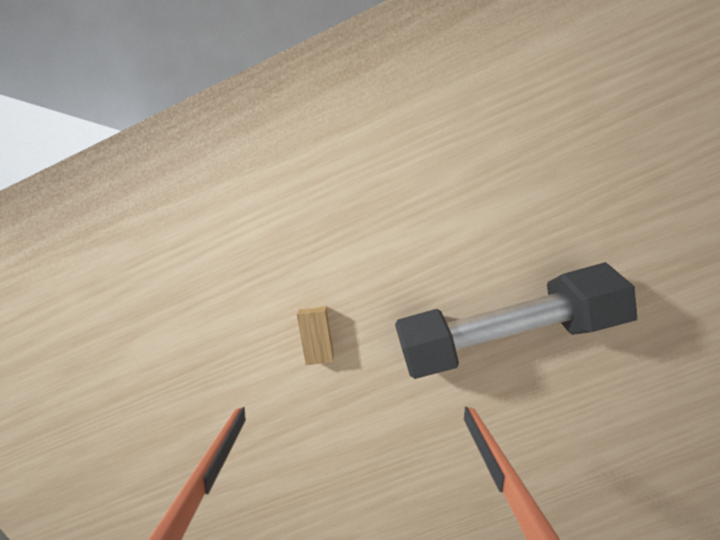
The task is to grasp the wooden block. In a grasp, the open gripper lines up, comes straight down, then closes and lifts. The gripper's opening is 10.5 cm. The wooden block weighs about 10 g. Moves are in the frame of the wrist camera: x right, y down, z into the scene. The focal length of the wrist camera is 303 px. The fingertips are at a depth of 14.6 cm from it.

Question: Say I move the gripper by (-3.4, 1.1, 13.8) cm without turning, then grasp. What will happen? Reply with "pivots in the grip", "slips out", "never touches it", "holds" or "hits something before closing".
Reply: holds

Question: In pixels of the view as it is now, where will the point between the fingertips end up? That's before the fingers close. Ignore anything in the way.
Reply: (320, 355)

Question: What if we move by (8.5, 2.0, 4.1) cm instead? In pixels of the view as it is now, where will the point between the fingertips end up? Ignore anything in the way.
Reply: (493, 413)

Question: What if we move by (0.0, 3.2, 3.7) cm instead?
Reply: (356, 436)
